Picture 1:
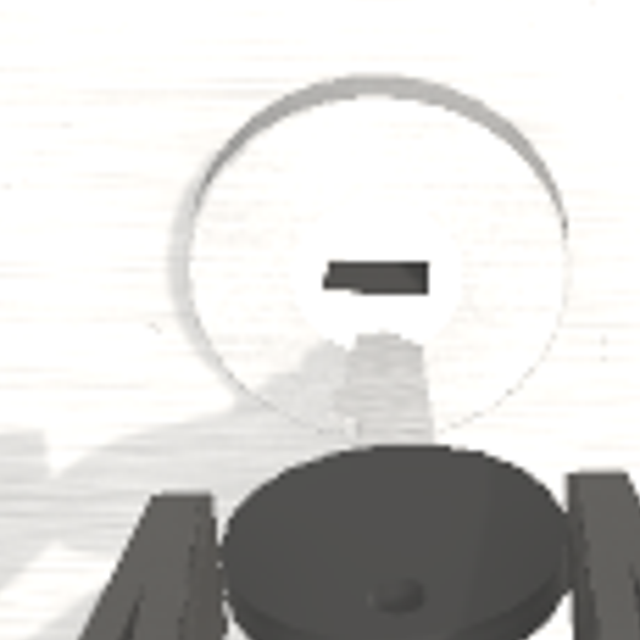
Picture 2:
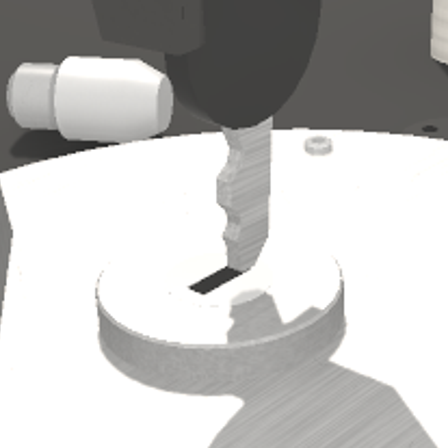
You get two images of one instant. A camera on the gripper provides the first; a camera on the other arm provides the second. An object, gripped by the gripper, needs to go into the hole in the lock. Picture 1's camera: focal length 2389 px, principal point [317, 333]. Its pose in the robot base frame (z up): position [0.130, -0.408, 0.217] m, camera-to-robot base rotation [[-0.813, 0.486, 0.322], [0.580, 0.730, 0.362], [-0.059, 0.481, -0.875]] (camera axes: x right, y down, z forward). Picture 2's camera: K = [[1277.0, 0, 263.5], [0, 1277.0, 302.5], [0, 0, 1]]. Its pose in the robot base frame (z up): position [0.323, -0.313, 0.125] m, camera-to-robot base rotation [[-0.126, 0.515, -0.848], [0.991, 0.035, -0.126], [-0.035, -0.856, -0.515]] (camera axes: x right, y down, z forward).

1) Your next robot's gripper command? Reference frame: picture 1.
Tilt the object's tail end 5° left, pivoting on its tip. Roll it 5° clockwise, as seen from its tail end. Shift the object 4.2 mm towards the camera. Then push it straight in.
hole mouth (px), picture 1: [376, 277]
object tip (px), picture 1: [372, 342]
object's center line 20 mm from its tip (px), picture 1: [386, 475]
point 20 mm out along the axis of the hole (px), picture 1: [366, 402]
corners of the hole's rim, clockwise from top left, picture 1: [324, 259], [430, 262], [429, 295], [324, 292]
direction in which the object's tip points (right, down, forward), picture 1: [-0.03, -0.48, 0.88]
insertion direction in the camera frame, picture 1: [0.06, -0.48, 0.87]
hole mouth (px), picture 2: [219, 278]
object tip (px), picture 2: [241, 266]
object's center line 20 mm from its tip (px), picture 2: [244, 109]
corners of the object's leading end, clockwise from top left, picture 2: [227, 266], [239, 260], [254, 265], [242, 272]
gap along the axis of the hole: 3.4 mm
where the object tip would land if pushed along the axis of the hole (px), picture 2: [242, 289]
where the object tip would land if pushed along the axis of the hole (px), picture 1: [373, 322]

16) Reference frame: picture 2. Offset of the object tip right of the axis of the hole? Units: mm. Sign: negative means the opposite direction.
2.8
